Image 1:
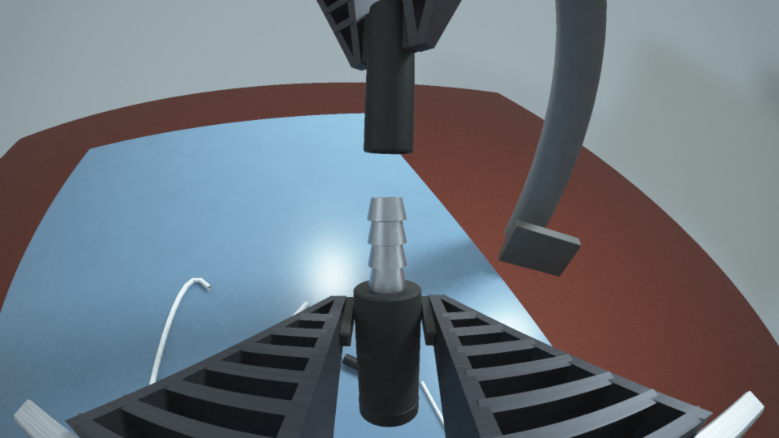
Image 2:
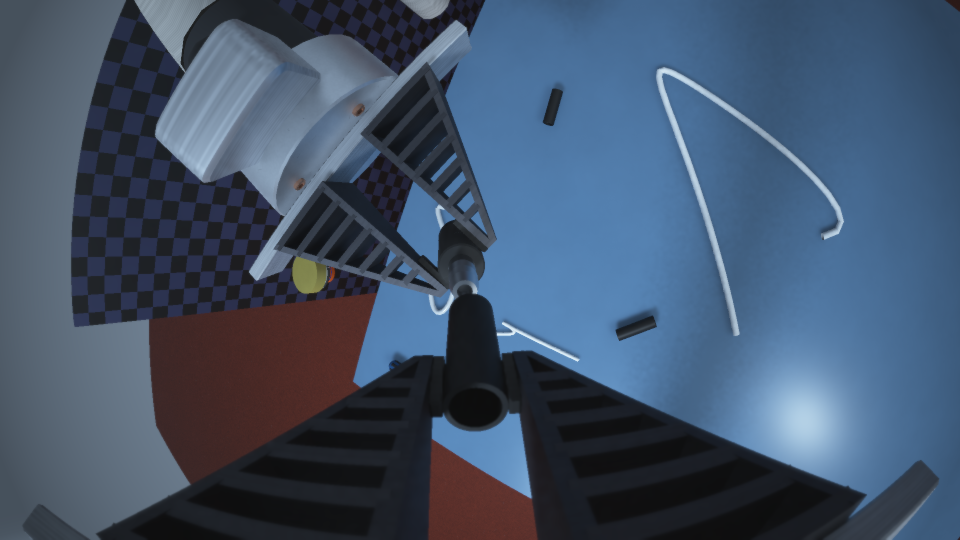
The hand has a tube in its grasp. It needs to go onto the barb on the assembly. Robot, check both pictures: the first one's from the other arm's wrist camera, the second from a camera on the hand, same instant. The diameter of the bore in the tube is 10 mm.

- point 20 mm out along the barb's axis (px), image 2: (469,322)
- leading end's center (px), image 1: (388,152)
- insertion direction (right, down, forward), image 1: [0.01, 1.00, 0.08]
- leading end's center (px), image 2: (470,313)
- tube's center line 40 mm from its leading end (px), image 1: (392,10)
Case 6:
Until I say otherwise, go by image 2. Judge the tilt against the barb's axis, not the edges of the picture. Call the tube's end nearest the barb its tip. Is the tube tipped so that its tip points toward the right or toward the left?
Its tip points toward the right.
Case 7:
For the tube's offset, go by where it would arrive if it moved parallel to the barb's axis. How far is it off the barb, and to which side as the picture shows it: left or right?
0.8 mm to the right
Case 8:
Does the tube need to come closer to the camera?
Yes.
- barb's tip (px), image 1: (386,197)
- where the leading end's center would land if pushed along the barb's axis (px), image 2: (468,296)
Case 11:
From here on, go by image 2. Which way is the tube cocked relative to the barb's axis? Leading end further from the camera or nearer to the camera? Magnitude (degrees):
0°
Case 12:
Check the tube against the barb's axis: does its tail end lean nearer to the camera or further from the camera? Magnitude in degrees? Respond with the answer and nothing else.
0°
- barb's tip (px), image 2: (464,291)
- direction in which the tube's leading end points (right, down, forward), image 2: [-0.04, -0.33, 0.94]
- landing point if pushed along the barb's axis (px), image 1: (388,197)
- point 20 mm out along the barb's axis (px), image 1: (385,115)
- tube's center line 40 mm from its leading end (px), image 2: (475,408)
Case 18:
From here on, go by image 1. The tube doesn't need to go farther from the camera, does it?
No, it doesn't.
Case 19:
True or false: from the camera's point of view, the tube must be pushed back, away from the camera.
False
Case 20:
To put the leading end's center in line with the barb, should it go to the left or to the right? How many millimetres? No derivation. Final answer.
left, 0.5 mm
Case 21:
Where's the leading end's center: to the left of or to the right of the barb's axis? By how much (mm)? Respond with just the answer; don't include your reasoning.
right, 0.5 mm
